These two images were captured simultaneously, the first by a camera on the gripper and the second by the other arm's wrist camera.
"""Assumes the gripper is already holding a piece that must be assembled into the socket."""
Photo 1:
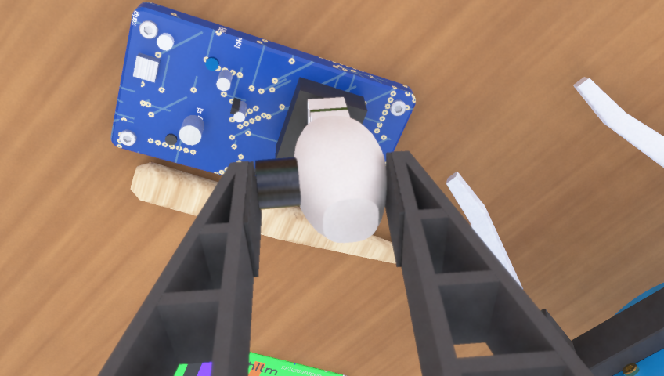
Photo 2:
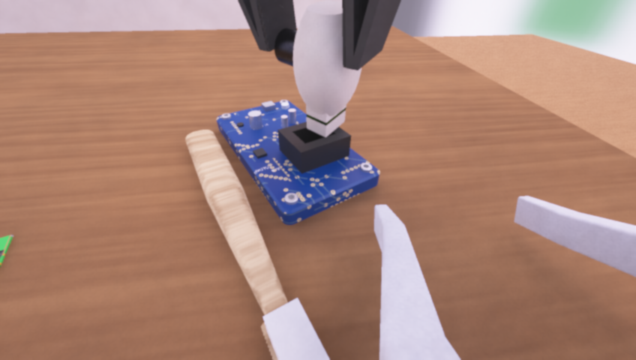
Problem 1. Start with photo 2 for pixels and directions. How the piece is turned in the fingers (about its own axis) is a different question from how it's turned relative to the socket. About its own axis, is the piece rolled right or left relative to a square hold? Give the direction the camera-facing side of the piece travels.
left

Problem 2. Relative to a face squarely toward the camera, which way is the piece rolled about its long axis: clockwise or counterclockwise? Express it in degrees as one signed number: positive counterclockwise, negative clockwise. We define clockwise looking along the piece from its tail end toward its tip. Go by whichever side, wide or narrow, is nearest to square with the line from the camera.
-35

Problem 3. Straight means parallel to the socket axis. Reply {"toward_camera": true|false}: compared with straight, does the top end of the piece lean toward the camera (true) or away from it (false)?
{"toward_camera": true}

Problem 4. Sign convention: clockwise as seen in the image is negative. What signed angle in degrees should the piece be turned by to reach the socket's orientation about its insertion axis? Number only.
-20

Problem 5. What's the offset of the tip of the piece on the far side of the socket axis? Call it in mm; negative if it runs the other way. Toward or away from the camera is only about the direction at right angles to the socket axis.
4.5

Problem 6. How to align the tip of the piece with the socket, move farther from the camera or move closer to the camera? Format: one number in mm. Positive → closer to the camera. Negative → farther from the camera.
4.5

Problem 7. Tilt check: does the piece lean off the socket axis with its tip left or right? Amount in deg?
0°

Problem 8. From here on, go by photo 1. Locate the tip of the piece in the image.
(325, 118)

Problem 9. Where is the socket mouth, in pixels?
(320, 137)

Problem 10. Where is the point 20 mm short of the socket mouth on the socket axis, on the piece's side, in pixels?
(323, 169)

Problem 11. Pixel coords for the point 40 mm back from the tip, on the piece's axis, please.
(346, 203)

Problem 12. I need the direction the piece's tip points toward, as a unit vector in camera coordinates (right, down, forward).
[-0.14, -0.62, 0.78]

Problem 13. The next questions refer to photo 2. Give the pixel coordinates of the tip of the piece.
(325, 125)

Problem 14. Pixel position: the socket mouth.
(313, 132)

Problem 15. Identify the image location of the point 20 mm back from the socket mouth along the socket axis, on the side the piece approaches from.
(313, 88)

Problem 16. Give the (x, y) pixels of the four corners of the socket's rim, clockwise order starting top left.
(292, 131), (321, 122), (336, 133), (305, 143)

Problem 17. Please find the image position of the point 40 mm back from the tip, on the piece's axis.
(328, 30)

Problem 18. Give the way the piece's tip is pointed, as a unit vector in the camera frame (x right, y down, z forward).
[0.00, 0.67, 0.74]

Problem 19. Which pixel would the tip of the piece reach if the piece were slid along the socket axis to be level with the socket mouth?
(325, 127)

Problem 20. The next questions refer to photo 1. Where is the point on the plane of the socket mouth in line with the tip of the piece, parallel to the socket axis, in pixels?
(325, 117)
